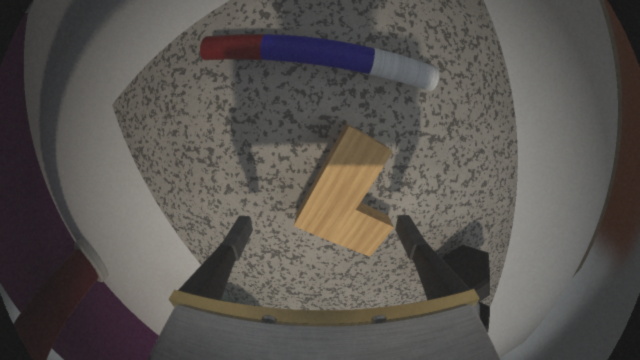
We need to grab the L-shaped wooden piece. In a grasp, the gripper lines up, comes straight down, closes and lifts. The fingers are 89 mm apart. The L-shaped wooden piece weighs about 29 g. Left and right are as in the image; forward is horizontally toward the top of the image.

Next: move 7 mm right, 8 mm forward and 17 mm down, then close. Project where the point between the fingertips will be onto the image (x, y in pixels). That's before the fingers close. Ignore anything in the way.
[335, 199]

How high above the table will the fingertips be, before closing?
9 mm

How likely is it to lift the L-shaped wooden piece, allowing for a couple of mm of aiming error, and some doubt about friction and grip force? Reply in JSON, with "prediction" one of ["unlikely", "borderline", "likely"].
{"prediction": "likely"}

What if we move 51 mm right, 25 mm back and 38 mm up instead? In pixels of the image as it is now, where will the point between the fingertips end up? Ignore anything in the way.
[414, 295]

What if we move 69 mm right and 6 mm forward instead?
[432, 214]
